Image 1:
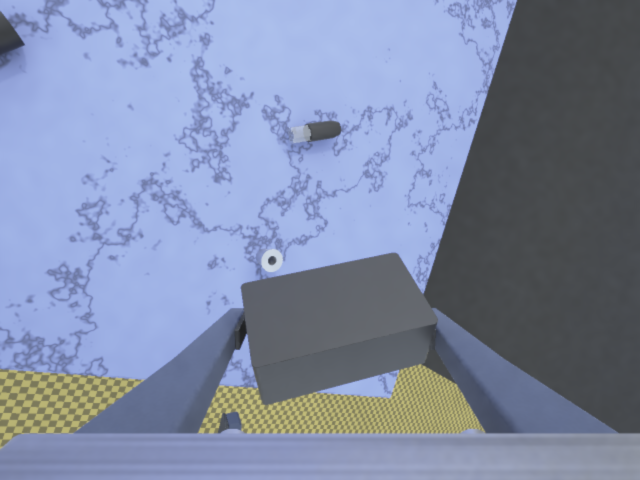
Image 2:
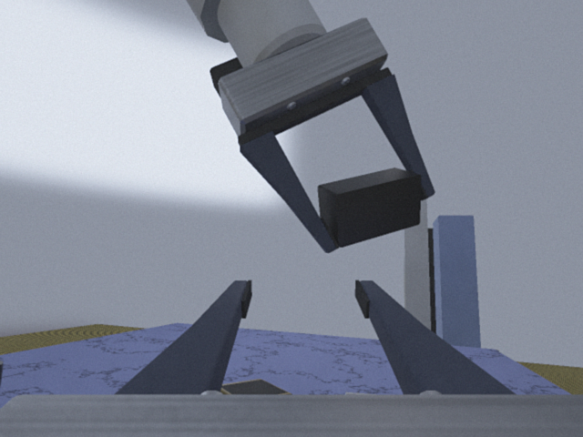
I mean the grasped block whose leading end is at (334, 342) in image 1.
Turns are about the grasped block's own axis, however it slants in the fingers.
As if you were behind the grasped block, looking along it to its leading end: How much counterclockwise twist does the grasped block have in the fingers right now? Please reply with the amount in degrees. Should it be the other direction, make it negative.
15
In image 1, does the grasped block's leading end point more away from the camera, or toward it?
away
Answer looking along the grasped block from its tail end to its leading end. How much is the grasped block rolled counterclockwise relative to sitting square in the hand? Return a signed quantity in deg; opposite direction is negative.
15
